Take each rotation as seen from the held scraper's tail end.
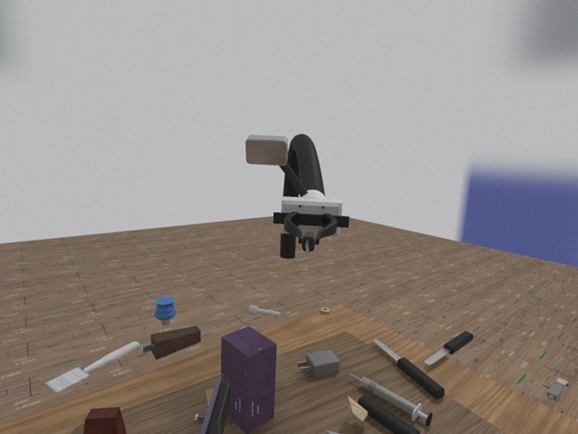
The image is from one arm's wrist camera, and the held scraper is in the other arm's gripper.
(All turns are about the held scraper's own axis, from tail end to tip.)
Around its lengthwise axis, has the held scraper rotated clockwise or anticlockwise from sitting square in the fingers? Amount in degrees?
8° clockwise

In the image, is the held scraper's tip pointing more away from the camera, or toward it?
toward
